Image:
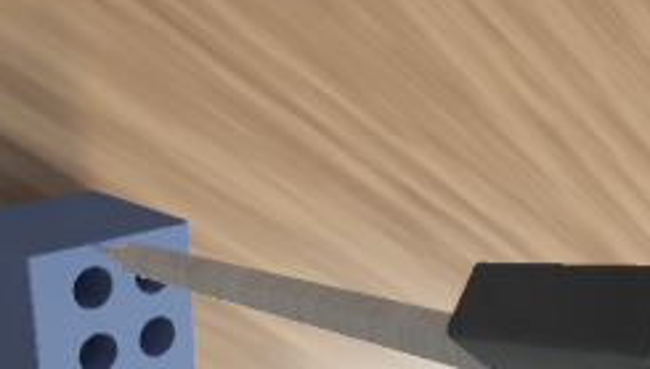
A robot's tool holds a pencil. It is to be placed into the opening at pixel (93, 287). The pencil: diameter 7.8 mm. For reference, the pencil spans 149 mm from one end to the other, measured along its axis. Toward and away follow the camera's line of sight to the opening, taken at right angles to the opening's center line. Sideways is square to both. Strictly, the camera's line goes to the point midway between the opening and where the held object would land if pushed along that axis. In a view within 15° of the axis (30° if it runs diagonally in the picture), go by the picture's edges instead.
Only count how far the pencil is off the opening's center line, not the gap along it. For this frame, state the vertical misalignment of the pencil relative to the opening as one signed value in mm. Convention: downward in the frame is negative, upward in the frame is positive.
+8.8 mm

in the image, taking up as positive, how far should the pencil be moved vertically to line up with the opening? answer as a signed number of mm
-8.8 mm

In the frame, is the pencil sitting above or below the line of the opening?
Above

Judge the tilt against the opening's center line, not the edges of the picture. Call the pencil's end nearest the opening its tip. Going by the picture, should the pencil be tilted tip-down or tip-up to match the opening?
tip-up

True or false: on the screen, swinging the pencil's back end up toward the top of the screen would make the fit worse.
True

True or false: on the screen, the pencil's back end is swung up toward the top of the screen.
True

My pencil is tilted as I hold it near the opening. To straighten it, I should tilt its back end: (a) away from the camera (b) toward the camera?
a
